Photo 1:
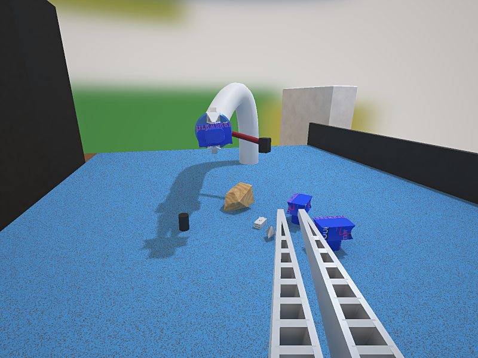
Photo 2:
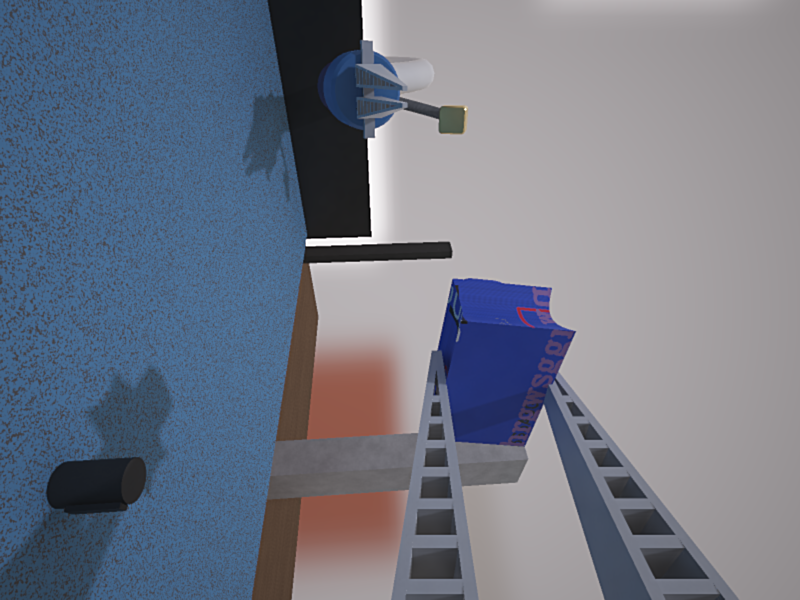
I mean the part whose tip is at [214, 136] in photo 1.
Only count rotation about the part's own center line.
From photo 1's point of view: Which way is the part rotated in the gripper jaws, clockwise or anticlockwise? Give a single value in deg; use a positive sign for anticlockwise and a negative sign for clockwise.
6.3
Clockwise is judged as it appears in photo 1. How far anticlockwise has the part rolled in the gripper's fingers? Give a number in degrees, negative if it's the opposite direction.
6.3
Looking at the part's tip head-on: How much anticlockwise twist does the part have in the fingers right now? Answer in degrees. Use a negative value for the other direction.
6.3
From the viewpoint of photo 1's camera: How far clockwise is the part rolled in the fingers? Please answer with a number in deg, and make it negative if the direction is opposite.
-6.3
